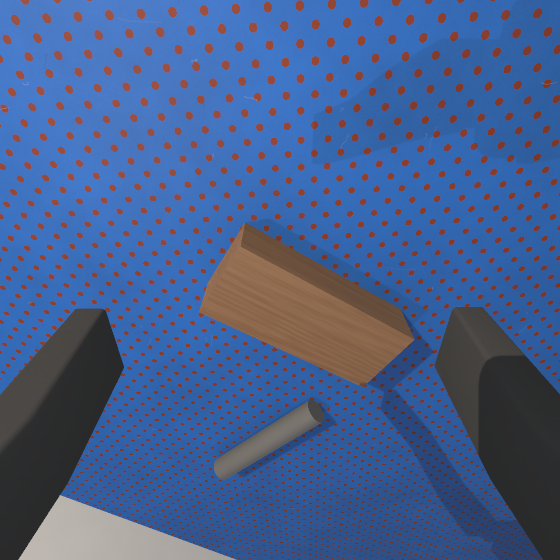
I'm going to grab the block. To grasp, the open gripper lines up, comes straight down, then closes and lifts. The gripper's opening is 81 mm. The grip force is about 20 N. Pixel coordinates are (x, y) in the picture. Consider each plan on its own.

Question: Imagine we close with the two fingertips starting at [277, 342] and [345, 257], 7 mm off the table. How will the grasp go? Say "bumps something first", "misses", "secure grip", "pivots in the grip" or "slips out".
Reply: secure grip

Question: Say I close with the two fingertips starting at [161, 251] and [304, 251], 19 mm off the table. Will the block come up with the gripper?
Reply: No.

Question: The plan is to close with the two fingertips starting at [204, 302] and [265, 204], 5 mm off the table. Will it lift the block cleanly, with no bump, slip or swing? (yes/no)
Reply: yes

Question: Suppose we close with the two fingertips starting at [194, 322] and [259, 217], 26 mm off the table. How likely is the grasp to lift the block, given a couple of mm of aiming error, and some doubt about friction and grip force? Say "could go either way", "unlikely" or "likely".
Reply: likely

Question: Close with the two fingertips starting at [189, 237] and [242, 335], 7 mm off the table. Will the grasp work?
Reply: No

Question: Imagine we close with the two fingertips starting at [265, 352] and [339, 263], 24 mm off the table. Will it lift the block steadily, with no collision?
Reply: Yes

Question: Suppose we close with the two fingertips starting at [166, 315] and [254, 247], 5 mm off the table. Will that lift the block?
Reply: No.

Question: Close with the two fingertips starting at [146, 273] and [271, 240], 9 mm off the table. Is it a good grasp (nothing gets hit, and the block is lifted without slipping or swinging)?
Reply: No.

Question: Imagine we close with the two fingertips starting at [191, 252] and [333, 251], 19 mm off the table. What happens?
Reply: It slips out as the fingers close.

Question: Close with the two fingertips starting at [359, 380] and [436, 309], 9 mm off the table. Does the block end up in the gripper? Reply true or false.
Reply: false
